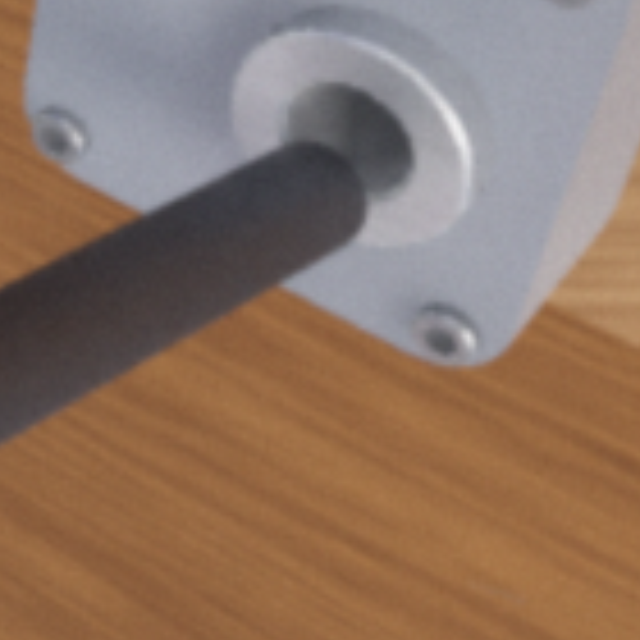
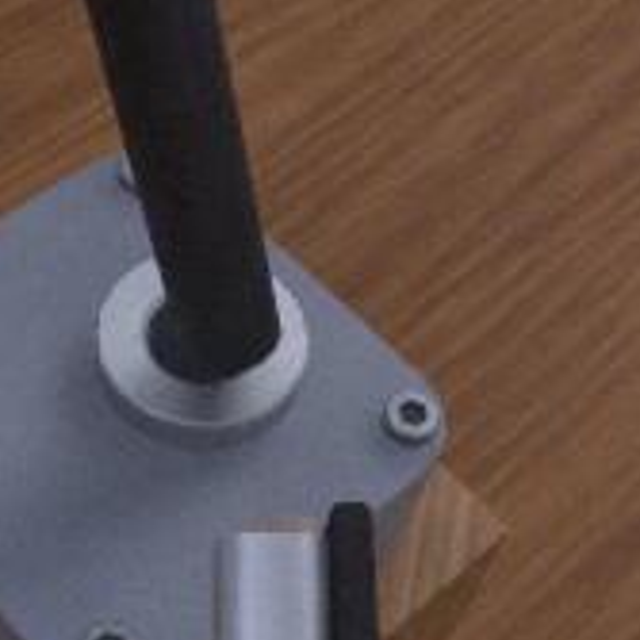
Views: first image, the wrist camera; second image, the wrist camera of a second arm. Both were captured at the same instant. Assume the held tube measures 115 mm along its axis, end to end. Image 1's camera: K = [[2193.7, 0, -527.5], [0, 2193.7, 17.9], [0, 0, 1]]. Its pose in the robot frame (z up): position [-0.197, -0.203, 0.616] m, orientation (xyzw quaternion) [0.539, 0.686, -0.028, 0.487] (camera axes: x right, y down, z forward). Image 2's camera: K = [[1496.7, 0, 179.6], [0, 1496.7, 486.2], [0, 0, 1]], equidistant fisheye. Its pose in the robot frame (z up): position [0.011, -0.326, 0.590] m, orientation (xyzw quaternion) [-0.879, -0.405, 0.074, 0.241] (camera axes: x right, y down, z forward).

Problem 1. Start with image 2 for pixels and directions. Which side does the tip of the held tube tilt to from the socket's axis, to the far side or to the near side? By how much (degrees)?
6 deg to the near side
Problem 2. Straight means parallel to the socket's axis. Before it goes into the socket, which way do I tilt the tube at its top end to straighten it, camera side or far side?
Camera side
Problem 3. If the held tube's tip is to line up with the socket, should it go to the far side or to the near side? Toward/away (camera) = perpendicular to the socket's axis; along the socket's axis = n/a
far side
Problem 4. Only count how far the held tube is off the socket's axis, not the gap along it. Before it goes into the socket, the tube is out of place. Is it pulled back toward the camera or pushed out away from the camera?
Pulled back
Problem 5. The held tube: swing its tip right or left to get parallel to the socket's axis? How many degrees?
15 deg left
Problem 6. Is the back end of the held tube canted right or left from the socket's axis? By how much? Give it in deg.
15 deg left
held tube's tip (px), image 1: (312, 196)
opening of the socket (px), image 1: (344, 142)
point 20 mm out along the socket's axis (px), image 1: (234, 258)
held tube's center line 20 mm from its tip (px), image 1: (194, 259)
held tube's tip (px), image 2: (229, 335)
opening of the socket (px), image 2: (202, 333)
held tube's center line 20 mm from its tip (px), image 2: (197, 197)
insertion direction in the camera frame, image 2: [-0.06, 0.48, 0.87]
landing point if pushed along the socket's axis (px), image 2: (226, 357)
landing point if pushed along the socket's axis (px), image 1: (334, 172)
